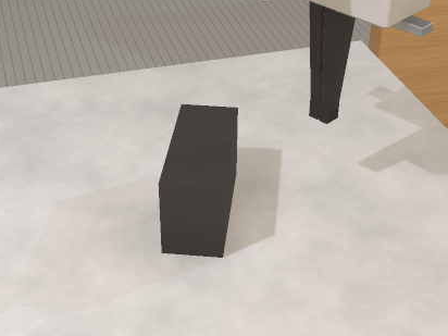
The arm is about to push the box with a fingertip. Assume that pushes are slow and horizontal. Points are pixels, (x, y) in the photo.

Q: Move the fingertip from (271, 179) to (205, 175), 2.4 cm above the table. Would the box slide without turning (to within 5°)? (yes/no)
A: no
